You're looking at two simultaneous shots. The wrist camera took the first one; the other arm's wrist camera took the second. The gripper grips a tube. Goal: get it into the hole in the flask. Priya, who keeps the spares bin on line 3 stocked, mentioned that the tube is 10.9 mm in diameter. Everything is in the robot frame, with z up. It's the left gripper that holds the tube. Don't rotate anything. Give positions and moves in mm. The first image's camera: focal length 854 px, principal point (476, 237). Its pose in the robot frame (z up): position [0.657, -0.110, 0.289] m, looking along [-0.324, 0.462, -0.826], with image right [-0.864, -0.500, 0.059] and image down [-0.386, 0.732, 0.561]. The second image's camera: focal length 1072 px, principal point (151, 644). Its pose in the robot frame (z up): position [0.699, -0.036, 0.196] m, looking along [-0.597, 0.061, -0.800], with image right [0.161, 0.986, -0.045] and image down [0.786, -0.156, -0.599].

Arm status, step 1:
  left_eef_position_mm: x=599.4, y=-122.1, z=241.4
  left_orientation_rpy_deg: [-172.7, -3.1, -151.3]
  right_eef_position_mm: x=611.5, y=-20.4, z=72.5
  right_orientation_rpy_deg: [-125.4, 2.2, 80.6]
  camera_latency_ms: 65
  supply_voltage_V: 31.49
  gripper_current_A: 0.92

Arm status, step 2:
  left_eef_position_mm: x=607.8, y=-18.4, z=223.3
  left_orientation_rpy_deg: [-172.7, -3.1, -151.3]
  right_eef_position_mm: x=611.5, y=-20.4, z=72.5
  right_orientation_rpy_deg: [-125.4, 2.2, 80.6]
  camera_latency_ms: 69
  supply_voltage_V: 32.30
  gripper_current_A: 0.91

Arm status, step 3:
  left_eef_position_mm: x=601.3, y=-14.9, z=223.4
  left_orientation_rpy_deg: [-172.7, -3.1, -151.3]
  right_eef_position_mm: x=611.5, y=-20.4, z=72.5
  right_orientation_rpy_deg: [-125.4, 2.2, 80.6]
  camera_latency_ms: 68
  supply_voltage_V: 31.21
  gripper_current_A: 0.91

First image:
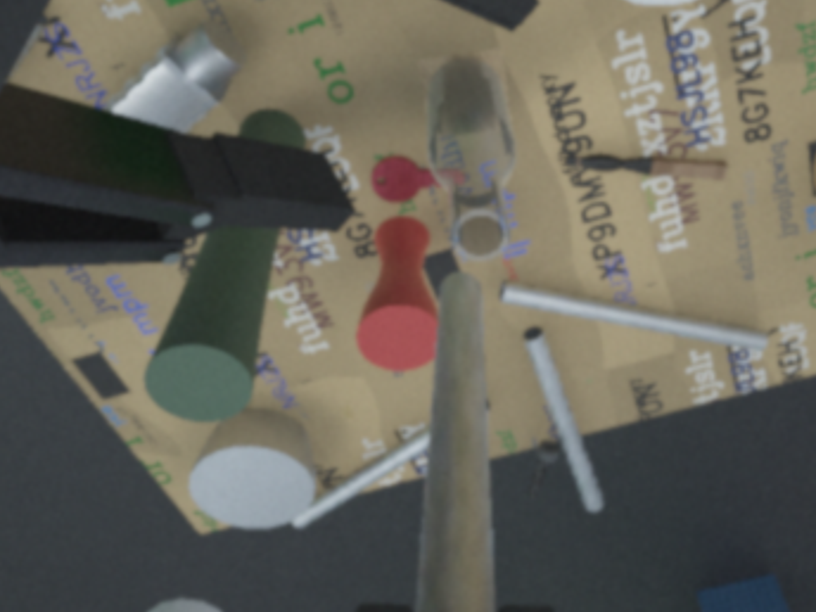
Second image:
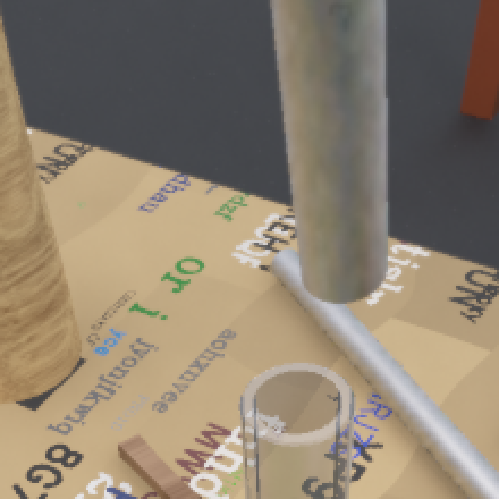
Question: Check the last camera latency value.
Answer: 68 ms
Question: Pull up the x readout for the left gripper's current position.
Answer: 601.3 mm
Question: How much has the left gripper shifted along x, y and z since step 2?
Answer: x=-6.5, y=3.5, z=0.1
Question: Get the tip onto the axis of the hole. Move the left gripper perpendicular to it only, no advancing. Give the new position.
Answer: x=596.8, y=-19.9, z=223.3
